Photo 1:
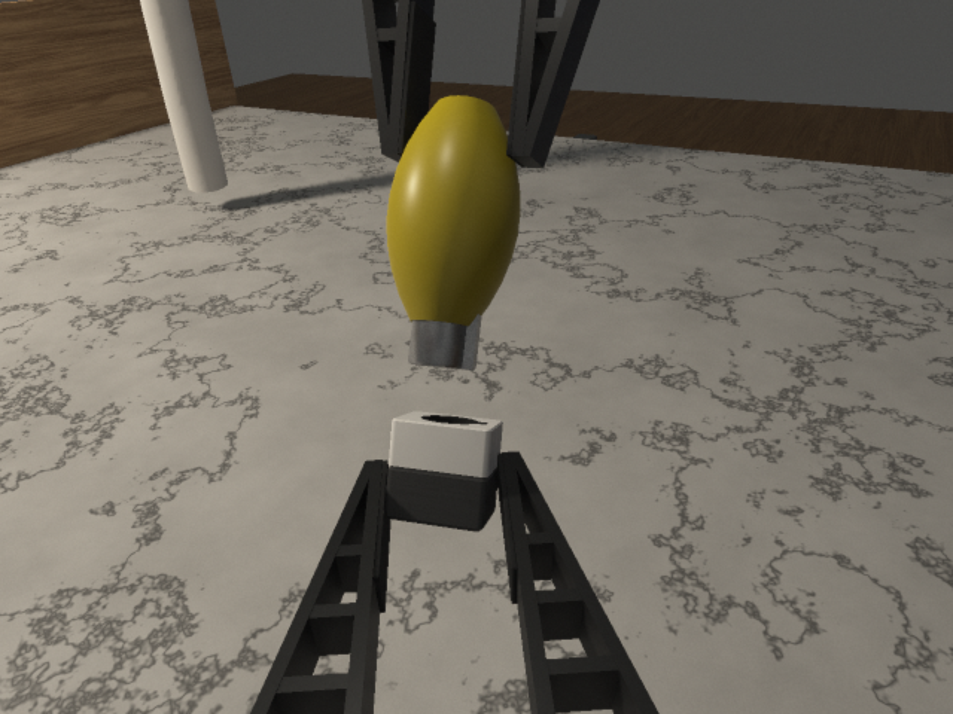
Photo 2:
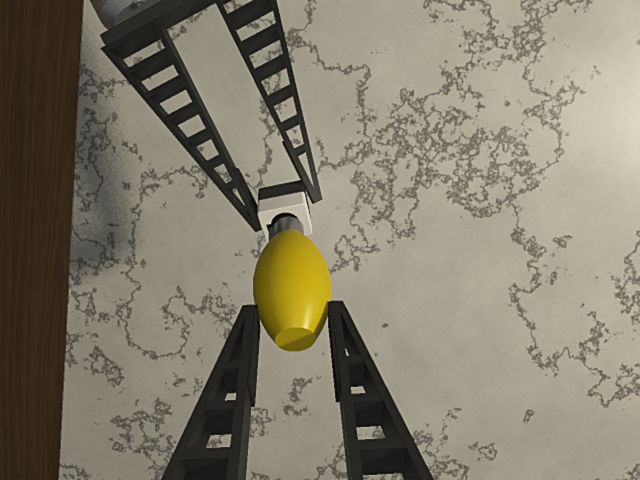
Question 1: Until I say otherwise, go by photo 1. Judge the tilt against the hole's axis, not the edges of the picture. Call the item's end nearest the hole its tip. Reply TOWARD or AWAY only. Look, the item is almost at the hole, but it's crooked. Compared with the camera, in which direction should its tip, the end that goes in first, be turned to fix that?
AWAY
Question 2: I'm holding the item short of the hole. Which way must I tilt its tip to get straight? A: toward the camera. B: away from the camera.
B
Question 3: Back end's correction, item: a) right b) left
b
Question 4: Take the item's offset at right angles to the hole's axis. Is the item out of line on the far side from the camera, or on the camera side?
On the camera side, 6 mm.
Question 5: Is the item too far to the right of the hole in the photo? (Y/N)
N
